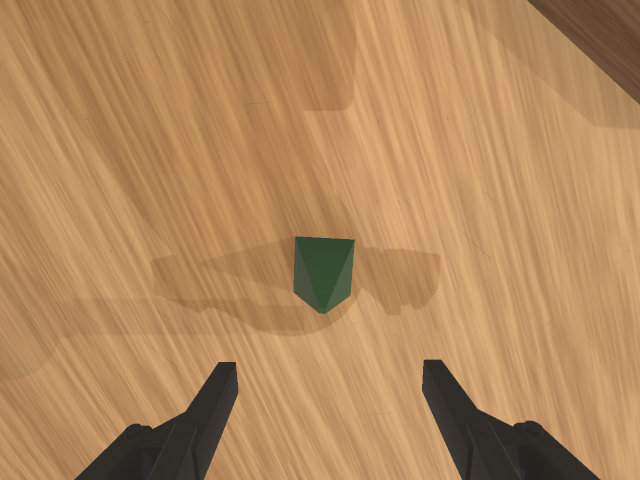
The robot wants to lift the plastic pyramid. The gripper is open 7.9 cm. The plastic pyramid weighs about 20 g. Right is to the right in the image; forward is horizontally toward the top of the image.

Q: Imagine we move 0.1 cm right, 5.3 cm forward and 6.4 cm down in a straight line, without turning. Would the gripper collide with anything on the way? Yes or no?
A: Yes
